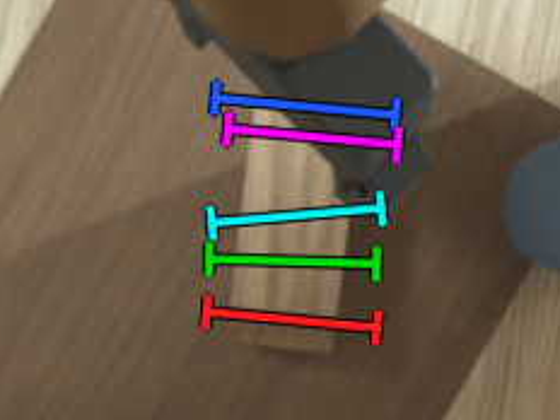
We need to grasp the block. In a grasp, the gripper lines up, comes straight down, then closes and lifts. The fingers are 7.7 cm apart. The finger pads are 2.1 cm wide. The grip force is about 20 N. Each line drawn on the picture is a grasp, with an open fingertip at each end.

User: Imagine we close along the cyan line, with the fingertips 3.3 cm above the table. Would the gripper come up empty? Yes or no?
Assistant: No
